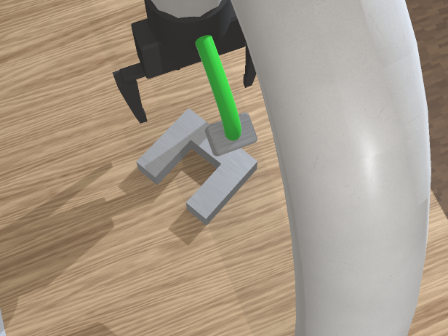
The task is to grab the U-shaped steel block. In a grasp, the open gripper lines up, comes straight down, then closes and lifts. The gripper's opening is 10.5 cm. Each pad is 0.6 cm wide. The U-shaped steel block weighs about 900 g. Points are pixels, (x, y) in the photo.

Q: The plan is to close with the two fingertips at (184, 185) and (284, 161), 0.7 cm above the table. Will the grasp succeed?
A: Yes
